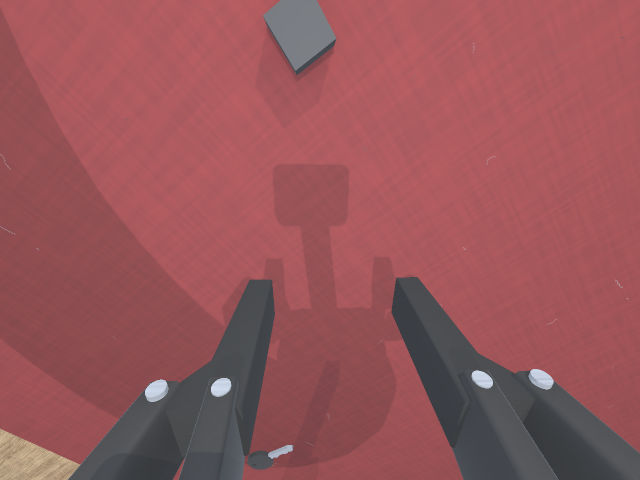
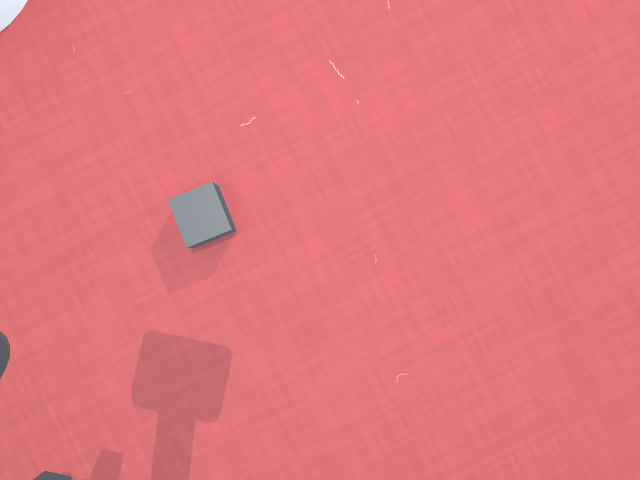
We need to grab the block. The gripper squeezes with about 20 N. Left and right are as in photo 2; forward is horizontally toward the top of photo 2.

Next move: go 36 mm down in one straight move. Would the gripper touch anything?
No
